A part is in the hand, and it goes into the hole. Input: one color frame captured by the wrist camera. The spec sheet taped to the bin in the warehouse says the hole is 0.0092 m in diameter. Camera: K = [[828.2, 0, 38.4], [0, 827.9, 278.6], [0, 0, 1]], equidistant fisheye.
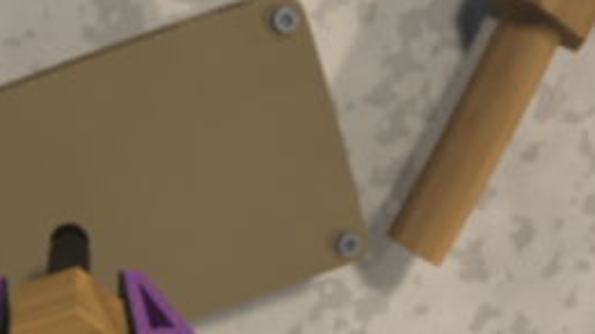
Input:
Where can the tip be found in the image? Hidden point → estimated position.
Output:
[69, 251]
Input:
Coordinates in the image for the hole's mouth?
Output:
[69, 242]
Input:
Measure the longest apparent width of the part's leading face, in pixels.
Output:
32
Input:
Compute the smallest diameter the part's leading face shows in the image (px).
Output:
29
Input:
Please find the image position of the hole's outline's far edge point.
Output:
[70, 260]
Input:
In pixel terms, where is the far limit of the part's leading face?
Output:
[70, 265]
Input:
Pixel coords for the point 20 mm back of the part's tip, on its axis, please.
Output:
[67, 293]
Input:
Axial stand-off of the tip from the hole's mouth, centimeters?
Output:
2.0 cm
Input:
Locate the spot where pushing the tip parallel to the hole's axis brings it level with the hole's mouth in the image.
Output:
[68, 224]
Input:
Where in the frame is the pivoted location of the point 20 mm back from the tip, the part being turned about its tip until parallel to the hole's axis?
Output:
[70, 284]
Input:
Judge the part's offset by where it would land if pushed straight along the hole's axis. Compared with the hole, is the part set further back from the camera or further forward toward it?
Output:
Further forward
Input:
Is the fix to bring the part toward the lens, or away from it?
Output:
Away from the lens, 4 mm.
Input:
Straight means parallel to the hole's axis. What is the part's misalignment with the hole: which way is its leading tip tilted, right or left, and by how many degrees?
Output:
Right, 2 degrees
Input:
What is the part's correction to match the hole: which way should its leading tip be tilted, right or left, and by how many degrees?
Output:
Left, 2 degrees
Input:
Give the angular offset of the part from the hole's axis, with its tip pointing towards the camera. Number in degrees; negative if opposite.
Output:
+5
